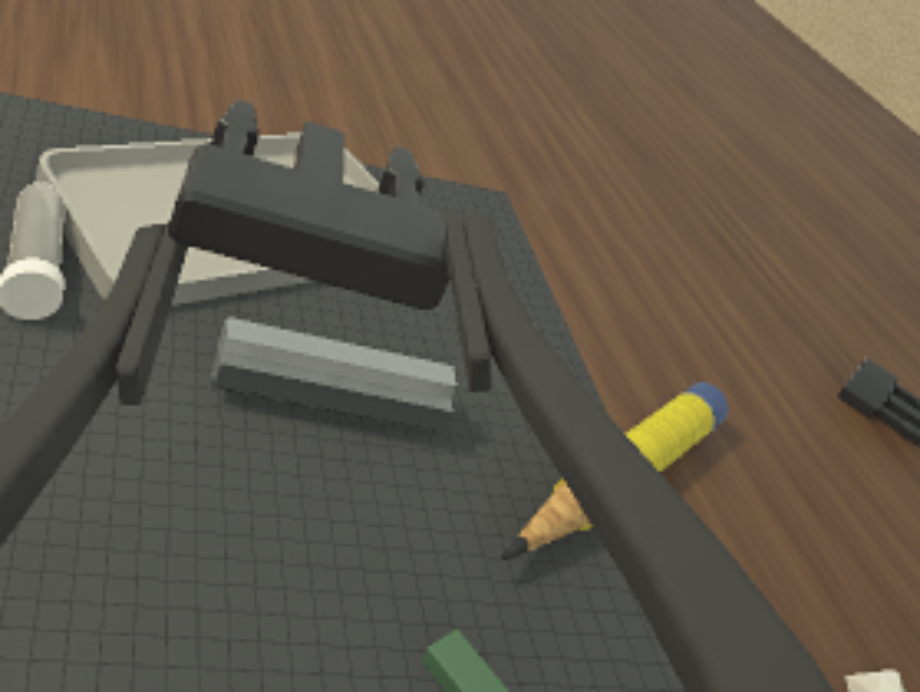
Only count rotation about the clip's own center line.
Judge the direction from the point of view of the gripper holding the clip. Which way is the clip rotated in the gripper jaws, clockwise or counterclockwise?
clockwise
